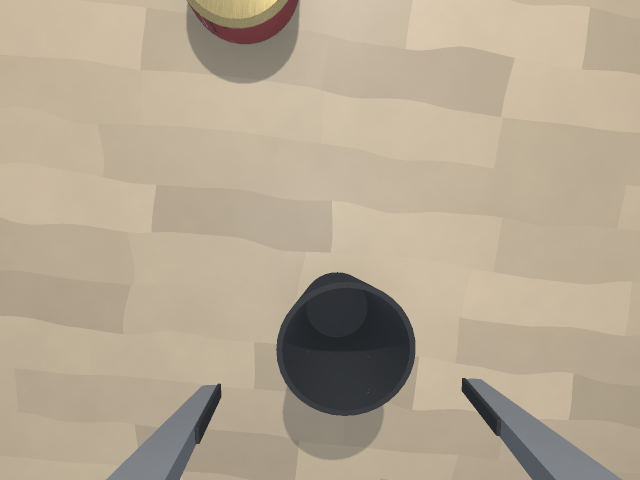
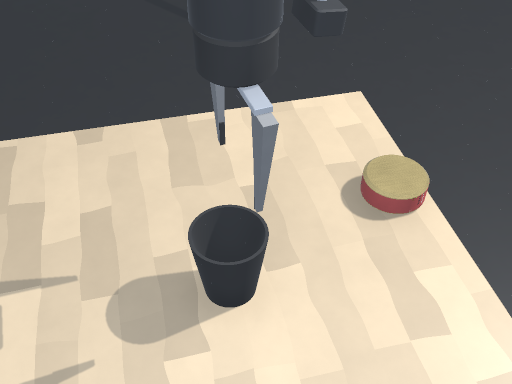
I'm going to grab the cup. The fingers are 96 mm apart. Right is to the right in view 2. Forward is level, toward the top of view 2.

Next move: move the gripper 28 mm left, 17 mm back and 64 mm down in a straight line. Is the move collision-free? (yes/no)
yes
